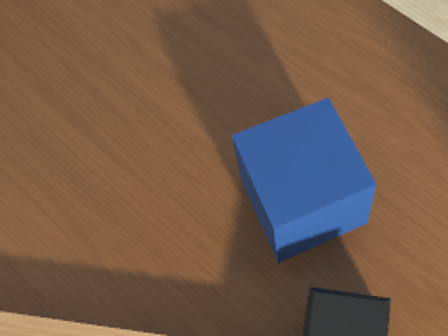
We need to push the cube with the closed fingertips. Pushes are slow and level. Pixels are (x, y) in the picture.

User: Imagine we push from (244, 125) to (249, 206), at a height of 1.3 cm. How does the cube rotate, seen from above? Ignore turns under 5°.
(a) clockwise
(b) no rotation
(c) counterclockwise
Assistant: c
